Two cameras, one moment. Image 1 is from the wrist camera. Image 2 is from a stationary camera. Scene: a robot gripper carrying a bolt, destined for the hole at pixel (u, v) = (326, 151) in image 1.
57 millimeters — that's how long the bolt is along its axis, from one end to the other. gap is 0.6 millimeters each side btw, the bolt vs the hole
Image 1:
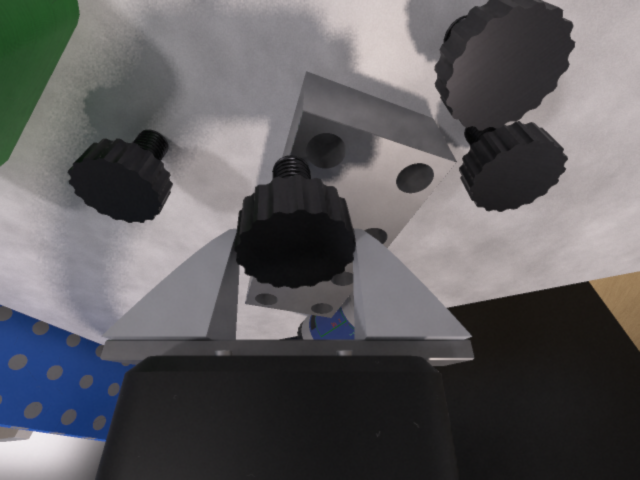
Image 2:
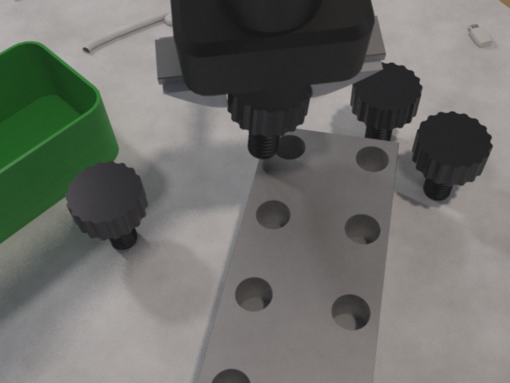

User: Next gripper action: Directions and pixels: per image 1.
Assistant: Swing the bolt's back end 6° left, pivoting on its tip. Move the bolt 17.9 mm right and 7.2 mm to the near side. Then push it straight in.
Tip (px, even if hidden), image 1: x=291, y=170
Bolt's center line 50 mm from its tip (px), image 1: x=296, y=241
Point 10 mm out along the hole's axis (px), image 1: x=326, y=162
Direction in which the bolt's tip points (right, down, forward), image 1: [-0.11, -0.74, 0.67]
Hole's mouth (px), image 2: x=289, y=147
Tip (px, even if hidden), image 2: x=262, y=148
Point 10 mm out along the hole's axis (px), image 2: x=289, y=137
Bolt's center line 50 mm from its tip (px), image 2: x=269, y=91
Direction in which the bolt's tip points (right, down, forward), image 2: [-0.06, 0.60, 0.80]
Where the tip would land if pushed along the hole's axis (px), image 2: x=263, y=157
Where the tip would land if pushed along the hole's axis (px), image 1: x=292, y=161
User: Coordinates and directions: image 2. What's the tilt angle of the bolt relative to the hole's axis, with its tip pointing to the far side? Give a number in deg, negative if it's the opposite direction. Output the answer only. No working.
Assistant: -1
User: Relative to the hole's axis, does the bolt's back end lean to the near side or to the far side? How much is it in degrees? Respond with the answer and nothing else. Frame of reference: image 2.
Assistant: Far side, 1°
